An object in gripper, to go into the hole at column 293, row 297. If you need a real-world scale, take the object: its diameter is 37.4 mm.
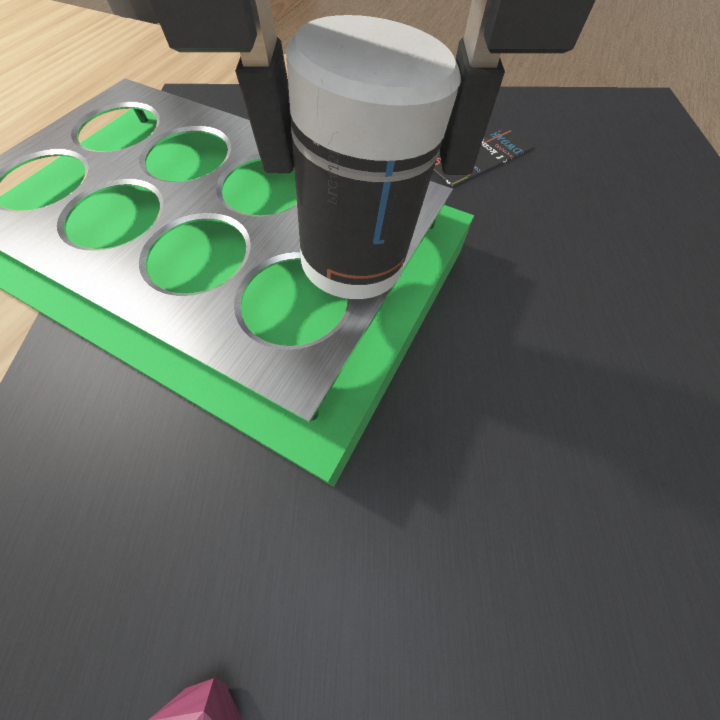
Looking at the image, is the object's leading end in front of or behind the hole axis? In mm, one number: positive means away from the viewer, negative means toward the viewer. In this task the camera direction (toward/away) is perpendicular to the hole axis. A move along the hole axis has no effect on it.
8.9

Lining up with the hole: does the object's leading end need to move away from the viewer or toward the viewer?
toward

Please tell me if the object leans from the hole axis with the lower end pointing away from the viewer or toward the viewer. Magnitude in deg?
1.5° toward

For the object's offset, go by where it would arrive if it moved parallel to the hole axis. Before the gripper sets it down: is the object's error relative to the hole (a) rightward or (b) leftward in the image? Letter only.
a

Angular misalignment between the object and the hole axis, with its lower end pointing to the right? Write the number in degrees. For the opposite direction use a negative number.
-6.9

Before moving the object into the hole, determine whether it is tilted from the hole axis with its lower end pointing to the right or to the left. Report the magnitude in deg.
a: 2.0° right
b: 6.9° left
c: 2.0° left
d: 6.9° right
b
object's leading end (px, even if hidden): (351, 262)
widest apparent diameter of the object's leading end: 89 px
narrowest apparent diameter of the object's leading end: 65 px
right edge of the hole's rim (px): (346, 289)
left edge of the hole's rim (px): (239, 305)
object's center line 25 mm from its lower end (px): (358, 202)
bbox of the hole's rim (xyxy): [239, 256, 346, 344]
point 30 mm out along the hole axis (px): (273, 232)
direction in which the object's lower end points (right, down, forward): [-0.11, 0.47, 0.88]
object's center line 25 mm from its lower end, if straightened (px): (349, 205)
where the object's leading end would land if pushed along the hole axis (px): (352, 269)
